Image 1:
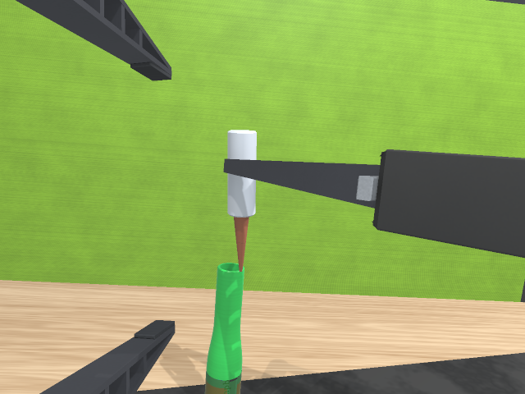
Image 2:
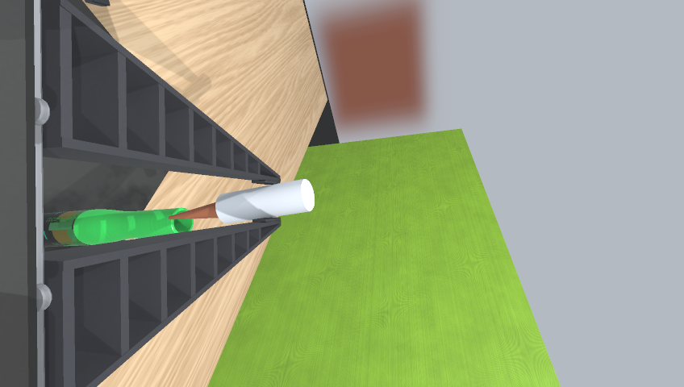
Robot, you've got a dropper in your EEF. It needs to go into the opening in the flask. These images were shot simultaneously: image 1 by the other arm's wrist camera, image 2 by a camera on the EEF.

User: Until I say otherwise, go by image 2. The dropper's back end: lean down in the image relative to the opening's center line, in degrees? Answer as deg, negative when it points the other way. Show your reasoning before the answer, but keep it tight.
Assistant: Tip at [169, 217]
50 mm back along its center line: [235, 207]
If it were straight, that would be at [235, 213]
The difference has a component of 6.7 px up in the image
At about 1.61 px/mm, that's 6.7 / 1.61 = 4.2 mm
Its back end leans asin(4.2 / 50) = 5° that way, so its tip points down in the image
Final answer: -5

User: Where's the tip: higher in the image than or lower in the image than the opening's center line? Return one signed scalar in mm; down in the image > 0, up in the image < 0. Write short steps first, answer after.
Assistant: Tip at [169, 217], opening at [183, 221]
Gap along the axis ≈ 1.3 mm
Pushed straight in, it lands at [167, 218]
Its miss has a component of 4.8 px up in the image
Scale that way ≈ 1.46 px/mm
Offset = 4.8 / 1.46 = 3.3 mm
Final answer: -3.3

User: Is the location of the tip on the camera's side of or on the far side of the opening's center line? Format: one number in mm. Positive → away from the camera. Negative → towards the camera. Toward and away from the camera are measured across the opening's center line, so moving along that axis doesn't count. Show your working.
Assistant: Image 2: tip at [169, 217], opening at [183, 221]
Image 1: tip at [240, 271], opening at [231, 267]
Let g be the gap along the axis, d the offset away from image 2's camera, and s the offset downward in image 2
s ≈ -3.3 mm
In image 2 it looks -7.8 mm out along the axis: 0.72 g + 0.69 d + 0.01 s = -7.8
In image 1 it looks 7.2 mm across the axis (right is positive): -0.74 d + 0.67 s = 7.2
Solving: g = 1.4 mm, d = -12.7 mm
Final answer: -12.7
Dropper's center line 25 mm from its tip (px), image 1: [241, 237]
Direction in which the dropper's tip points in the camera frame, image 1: [-0.02, 0.97, 0.22]
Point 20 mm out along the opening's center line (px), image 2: [207, 220]
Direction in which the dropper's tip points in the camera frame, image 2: [-0.96, 0.15, 0.22]
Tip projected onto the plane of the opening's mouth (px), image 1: [240, 272]

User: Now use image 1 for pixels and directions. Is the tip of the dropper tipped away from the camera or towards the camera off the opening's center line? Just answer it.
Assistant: Away

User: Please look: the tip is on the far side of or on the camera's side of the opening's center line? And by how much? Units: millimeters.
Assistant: 10.8 mm to the camera's side
